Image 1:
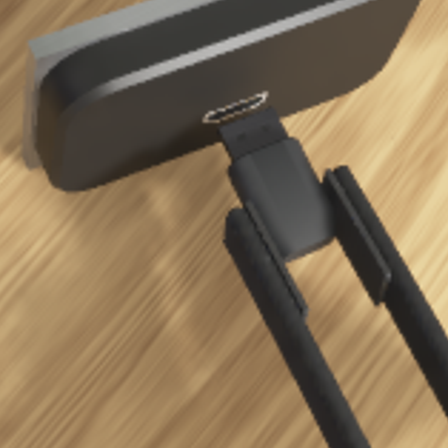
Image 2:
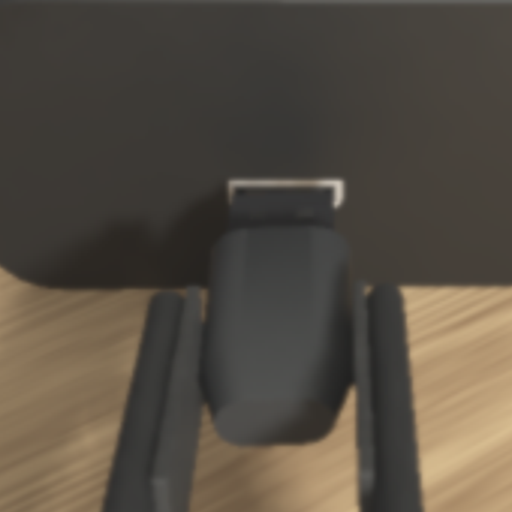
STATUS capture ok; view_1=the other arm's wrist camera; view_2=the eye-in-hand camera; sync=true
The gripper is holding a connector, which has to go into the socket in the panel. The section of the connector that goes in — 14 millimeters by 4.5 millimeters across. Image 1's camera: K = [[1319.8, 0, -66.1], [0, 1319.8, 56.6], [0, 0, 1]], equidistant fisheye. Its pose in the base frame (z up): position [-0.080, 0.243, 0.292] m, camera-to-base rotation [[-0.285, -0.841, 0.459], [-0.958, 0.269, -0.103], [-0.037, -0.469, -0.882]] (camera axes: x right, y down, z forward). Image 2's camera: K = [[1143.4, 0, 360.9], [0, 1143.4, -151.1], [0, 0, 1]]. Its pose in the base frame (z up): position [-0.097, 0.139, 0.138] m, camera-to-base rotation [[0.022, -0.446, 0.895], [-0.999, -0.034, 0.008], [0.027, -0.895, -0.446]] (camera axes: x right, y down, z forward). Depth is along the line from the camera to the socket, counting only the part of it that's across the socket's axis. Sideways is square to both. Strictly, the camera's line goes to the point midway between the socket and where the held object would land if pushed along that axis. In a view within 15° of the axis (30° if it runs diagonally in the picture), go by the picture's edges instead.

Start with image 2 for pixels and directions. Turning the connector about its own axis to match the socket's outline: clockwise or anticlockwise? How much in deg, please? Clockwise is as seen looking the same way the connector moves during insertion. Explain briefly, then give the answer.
Across its tip, its midline runs from (232, 205) to (334, 202)
Matched to the socket, that would run from (232, 204) to (334, 203)
So it's rolled about 2° anticlockwise
Answer: Clockwise, 2°
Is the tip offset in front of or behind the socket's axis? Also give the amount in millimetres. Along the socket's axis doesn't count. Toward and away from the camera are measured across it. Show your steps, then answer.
Image 2: tip at (283, 204), socket at (285, 198)
Image 1: tip at (244, 120), socket at (234, 109)
Let g be the gap along the axis, d the offset away from image 2's camera, and s the offset to the right in image 2
s ≈ -0.2 mm
In image 2 it looks 0.8 mm out along the axis: 0.69 g + 0.73 d = 0.8
In image 1 it looks 3.2 mm out along the axis: 0.94 g + 0.31 d + 0.12 s = 3.2
Solving: g = 4.5 mm, d = -3.1 mm
Answer: In front, 3.1 mm
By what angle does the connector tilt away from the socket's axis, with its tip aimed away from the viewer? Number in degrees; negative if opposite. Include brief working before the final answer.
Tip at (283, 204)
30 mm back along its center line: (275, 394)
If it were straight, that would be at (275, 394)
The difference has a component of 0.0 px toward the viewer
At about 5.98 px/mm, that's 0.0 / 5.98 = 0.0 mm
Its back end leans asin(0.0 / 30) = 0° that way
Answer: 0
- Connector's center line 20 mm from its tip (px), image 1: (282, 196)
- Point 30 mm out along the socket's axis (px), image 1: (290, 222)
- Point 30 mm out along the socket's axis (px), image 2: (278, 379)
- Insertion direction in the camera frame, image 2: [-0.03, -0.45, 0.89]
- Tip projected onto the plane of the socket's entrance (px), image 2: (284, 180)
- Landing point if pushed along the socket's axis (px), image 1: (236, 103)
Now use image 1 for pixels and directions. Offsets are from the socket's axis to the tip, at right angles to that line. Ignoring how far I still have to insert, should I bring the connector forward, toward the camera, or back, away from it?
I should bring it back.
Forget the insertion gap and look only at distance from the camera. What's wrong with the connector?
Too close to the camera.
